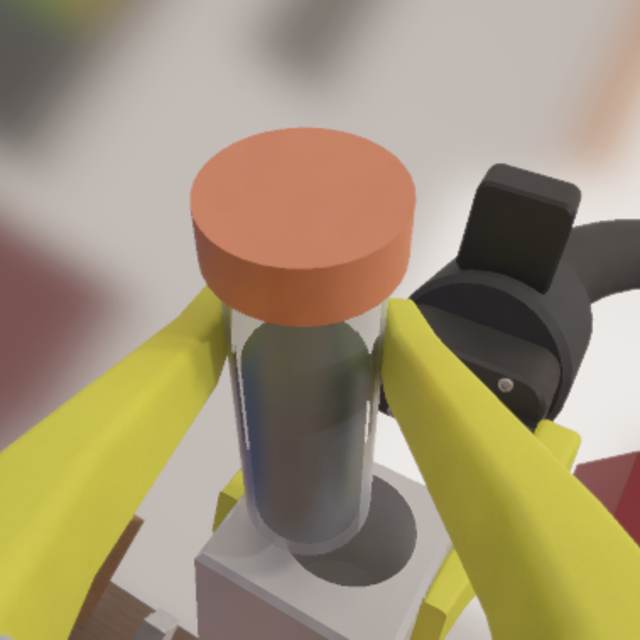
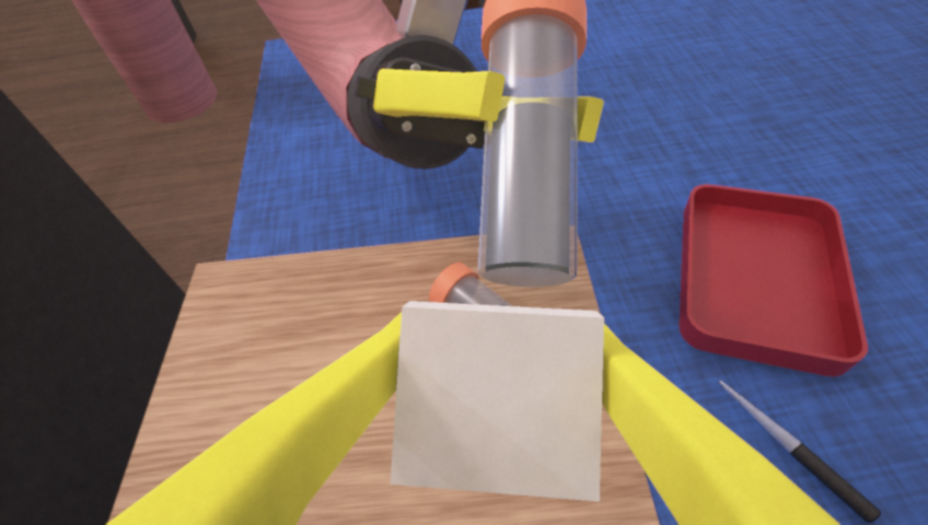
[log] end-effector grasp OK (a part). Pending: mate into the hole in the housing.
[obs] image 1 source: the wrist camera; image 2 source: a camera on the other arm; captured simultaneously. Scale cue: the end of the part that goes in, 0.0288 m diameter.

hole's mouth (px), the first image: (348, 523)
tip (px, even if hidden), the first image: (307, 496)
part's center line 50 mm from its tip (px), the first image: (304, 360)
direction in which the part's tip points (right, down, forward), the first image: [0.05, 0.74, 0.67]
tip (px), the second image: (526, 277)
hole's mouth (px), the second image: (494, 307)
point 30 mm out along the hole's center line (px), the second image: (499, 203)
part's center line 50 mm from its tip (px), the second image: (530, 124)
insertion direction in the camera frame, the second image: [-0.05, 0.99, -0.11]
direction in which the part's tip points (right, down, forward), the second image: [-0.06, 0.97, -0.25]
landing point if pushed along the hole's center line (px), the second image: (525, 309)
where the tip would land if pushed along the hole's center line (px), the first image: (305, 520)

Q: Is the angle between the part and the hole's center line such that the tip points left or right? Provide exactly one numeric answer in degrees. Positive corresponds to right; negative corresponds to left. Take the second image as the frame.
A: 0

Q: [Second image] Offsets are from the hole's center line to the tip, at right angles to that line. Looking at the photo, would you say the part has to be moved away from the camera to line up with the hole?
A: No

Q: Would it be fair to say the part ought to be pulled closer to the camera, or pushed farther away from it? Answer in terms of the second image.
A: pulled

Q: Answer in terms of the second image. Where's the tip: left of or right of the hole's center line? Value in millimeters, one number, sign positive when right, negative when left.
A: 8.9

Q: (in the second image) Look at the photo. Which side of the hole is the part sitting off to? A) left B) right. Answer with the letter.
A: B

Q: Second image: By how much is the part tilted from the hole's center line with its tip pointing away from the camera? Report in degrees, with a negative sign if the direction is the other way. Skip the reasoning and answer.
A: -8

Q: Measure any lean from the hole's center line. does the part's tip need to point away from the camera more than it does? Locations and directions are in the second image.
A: yes
